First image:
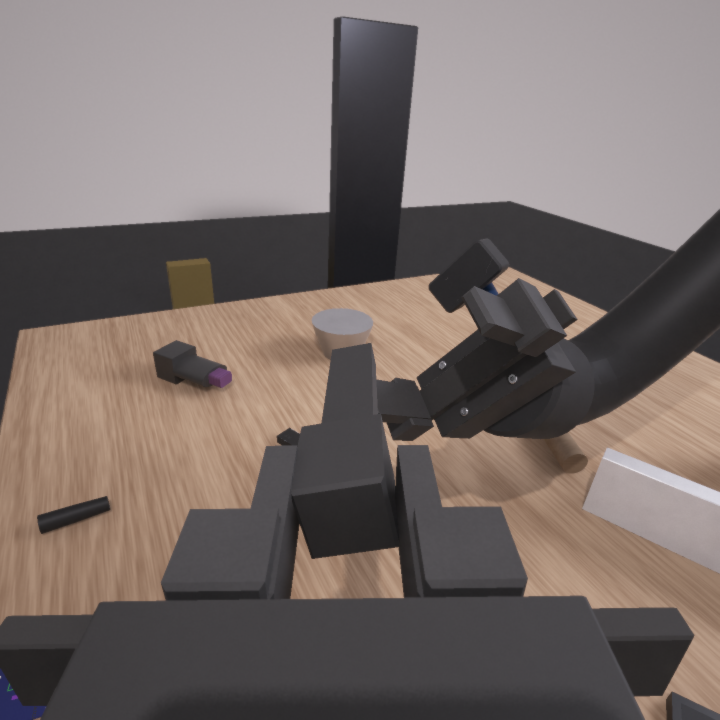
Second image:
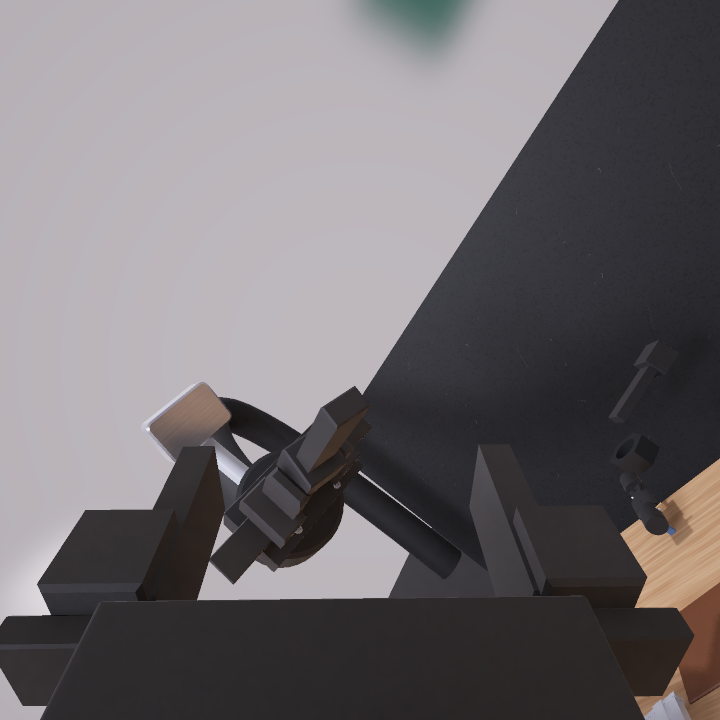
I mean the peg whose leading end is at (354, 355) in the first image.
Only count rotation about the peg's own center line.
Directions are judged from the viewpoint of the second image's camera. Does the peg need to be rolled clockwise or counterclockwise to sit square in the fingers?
counterclockwise
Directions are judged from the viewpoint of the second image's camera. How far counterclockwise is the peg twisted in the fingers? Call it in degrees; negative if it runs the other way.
-11.7
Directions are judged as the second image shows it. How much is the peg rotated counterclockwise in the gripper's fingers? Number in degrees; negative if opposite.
-11.7
